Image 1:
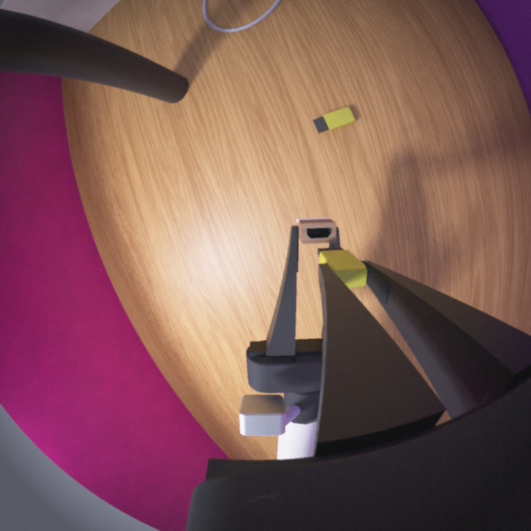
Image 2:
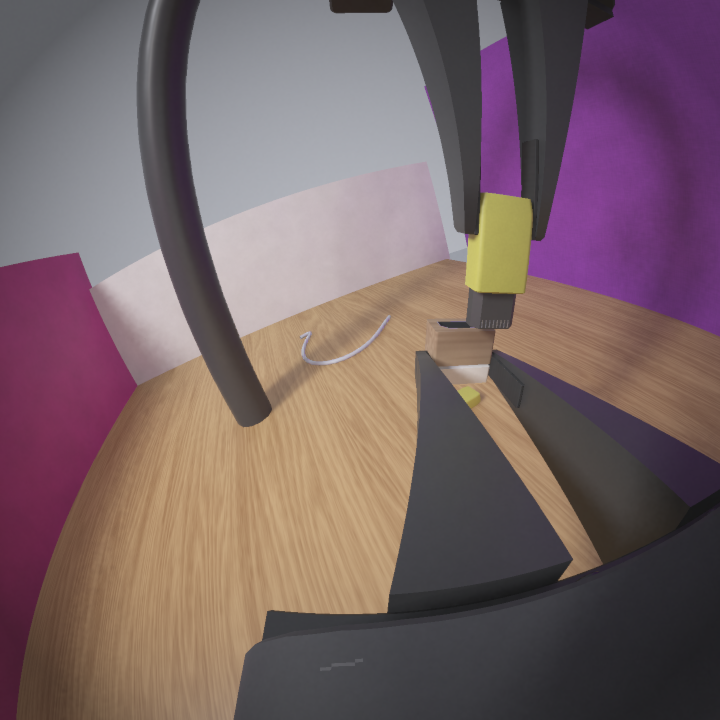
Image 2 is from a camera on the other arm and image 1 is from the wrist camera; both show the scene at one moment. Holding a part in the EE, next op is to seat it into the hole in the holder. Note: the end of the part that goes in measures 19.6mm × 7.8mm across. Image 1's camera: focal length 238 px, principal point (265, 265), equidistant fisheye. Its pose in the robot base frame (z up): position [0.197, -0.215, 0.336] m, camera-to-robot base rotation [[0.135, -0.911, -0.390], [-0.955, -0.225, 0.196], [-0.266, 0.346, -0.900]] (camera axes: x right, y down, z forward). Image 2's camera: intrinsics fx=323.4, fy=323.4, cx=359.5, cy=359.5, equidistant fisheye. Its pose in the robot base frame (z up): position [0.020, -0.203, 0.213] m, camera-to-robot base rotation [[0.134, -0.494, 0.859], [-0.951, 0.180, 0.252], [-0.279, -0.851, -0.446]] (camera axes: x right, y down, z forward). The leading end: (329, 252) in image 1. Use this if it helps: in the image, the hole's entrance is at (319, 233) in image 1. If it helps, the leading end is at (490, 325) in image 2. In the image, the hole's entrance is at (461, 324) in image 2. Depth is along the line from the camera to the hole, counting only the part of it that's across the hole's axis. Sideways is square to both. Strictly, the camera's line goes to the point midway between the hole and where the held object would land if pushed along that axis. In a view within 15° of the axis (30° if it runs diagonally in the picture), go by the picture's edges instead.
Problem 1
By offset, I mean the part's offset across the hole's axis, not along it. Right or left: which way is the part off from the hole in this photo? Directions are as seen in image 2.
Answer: It's off to the right.
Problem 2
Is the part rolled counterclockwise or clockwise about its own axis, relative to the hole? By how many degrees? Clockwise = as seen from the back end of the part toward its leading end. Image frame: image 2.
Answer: 0.4° clockwise
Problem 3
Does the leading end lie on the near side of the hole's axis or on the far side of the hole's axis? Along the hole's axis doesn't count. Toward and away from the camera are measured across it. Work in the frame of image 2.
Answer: Near side
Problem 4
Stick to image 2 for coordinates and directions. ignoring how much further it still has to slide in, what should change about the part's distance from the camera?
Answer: make it farther
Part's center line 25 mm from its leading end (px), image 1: (338, 262)
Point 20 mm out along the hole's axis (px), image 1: (325, 239)
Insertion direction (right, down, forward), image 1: [0.00, -0.34, 0.94]
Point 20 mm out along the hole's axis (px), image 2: (465, 281)
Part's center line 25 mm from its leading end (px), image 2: (497, 266)
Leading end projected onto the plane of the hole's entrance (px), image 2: (488, 336)
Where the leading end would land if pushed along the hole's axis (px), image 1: (327, 250)
